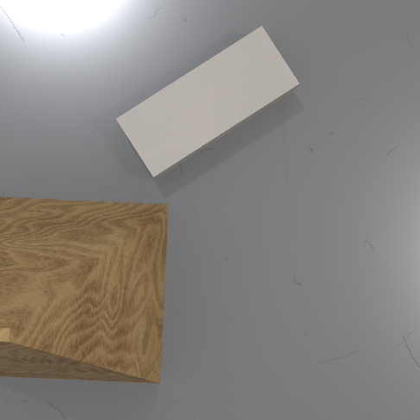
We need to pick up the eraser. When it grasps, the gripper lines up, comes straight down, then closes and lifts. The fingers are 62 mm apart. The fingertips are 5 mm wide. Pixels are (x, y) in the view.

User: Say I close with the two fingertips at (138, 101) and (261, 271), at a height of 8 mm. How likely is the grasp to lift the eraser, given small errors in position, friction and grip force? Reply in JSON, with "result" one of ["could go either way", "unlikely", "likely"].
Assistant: {"result": "could go either way"}
